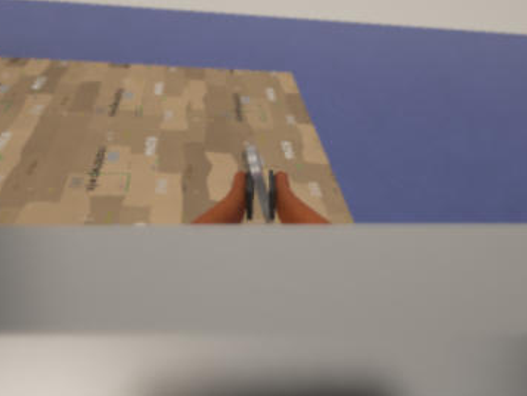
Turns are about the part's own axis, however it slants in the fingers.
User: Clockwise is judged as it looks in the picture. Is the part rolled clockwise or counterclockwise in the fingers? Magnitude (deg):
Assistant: counterclockwise, 15°

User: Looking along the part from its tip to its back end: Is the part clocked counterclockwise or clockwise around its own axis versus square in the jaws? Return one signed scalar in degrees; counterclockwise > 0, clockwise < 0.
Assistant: -15

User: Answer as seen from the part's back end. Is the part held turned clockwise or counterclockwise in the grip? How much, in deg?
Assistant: counterclockwise, 15°
